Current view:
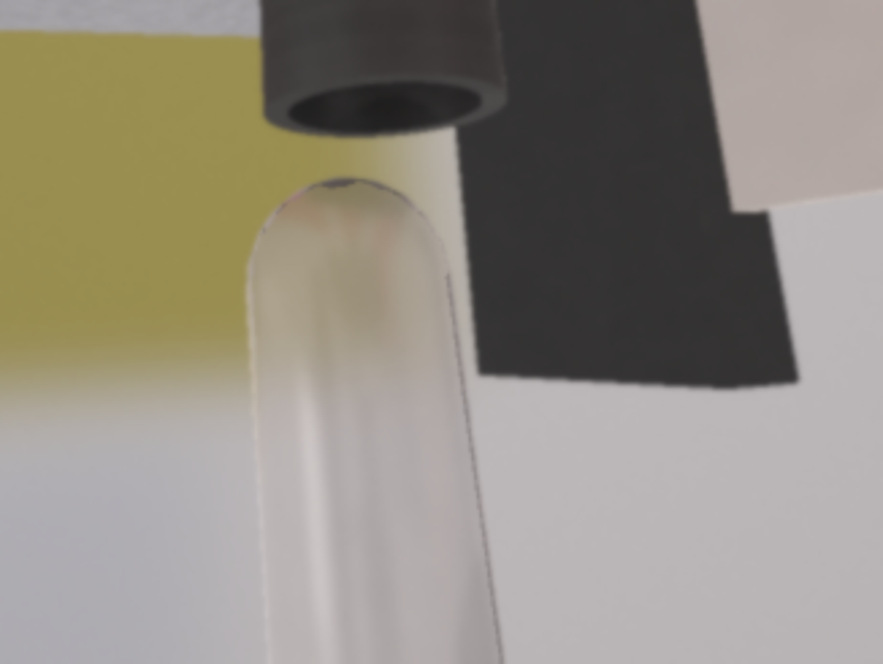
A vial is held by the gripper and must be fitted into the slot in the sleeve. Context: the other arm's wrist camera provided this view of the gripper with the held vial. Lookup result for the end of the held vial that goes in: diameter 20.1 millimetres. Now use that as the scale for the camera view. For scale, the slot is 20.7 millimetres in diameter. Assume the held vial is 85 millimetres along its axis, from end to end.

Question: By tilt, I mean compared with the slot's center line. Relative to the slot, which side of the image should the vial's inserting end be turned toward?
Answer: Right

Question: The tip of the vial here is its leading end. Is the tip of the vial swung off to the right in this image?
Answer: No.

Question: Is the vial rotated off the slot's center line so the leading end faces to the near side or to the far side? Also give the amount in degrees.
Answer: Far side, 3°

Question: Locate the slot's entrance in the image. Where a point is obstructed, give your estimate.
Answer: (384, 108)

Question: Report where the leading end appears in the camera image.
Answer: (338, 182)

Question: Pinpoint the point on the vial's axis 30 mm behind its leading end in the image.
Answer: (372, 518)

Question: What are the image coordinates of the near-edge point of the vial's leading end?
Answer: (337, 177)

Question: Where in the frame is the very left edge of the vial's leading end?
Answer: (319, 184)

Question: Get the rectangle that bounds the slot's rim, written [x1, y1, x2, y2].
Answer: [287, 81, 482, 132]

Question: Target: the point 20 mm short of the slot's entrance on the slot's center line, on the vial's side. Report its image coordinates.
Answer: (400, 311)

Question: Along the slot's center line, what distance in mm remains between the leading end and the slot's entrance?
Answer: 7.4 mm

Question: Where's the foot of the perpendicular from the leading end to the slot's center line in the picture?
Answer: (390, 180)

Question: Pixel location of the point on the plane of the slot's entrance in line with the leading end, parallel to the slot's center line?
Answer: (334, 110)
